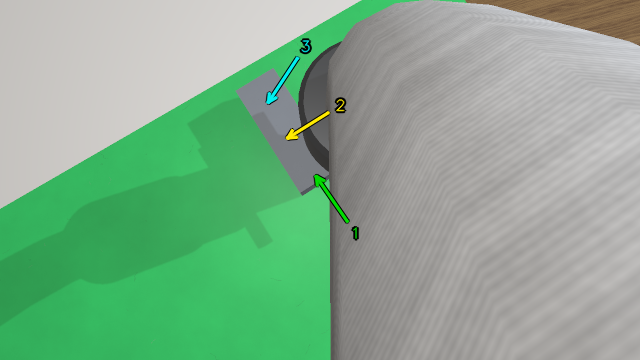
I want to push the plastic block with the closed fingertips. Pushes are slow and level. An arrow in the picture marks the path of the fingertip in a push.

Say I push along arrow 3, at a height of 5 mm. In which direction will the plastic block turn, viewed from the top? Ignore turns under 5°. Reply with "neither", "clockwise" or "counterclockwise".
counterclockwise

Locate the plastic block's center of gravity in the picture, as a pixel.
(288, 134)
